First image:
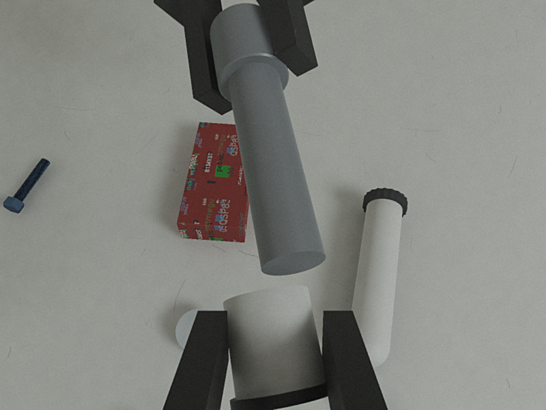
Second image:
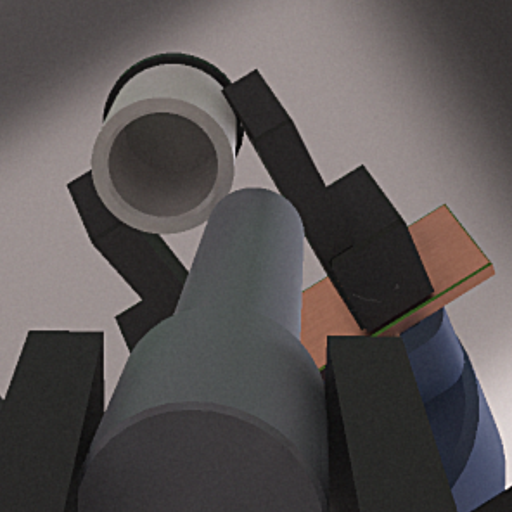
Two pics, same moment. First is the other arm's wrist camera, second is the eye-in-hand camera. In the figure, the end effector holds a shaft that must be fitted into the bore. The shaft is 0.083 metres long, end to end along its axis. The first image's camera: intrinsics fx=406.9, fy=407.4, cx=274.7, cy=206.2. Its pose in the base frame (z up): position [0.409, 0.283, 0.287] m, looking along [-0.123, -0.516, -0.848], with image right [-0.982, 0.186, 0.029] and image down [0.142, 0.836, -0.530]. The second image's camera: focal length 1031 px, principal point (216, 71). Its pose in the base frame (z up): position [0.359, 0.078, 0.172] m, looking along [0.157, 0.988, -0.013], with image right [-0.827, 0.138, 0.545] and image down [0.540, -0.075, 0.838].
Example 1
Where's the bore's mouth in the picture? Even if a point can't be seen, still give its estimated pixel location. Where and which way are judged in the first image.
(265, 296)
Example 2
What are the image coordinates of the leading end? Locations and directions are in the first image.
(293, 264)
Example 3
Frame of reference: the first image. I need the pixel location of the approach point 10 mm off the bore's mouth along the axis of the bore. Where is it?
(259, 261)
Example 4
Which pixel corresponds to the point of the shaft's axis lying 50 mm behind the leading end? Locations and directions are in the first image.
(259, 107)
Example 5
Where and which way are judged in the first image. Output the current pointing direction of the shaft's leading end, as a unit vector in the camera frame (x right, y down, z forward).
[0.18, 0.88, -0.44]
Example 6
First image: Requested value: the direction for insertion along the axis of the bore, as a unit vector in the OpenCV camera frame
[0.18, 0.92, -0.35]
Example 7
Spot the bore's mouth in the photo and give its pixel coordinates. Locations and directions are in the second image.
(162, 166)
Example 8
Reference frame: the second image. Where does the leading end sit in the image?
(254, 235)
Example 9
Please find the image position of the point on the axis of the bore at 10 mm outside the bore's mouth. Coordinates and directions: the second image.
(157, 187)
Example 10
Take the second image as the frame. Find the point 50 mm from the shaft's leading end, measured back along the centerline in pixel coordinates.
(229, 364)
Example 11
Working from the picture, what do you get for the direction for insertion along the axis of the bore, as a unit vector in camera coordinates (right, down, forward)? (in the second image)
[0.03, -0.23, 0.97]
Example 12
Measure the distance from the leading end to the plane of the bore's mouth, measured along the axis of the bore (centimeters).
0.40 cm
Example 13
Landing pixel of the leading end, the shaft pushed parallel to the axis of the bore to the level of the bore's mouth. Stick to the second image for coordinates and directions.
(254, 226)
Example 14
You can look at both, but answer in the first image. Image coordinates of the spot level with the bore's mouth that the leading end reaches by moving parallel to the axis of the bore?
(296, 280)
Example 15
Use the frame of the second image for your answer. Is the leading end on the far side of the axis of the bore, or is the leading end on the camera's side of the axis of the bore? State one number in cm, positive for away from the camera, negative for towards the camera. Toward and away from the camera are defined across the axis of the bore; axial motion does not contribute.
0.86
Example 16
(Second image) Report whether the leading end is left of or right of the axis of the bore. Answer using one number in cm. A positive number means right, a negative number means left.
1.63
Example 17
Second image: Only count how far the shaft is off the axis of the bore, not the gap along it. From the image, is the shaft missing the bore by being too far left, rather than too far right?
No
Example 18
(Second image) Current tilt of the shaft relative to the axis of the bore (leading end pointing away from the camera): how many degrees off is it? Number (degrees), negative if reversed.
5
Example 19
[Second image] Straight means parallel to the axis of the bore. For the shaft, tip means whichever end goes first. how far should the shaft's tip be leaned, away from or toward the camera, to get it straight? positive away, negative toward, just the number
-5°
